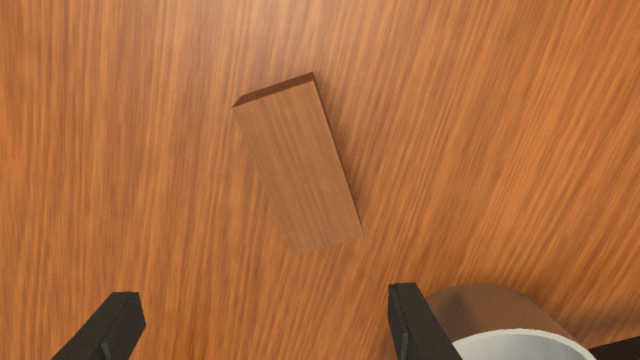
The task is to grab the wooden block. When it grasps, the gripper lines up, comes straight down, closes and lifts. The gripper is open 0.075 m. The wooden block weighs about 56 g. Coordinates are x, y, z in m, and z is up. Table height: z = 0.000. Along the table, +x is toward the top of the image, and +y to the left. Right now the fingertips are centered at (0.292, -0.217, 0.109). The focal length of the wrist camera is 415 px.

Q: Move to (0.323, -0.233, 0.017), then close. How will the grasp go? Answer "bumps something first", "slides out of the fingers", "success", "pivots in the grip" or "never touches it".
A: success

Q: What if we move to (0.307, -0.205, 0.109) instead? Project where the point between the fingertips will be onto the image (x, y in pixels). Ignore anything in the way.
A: (221, 264)

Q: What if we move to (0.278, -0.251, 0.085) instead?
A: (364, 291)
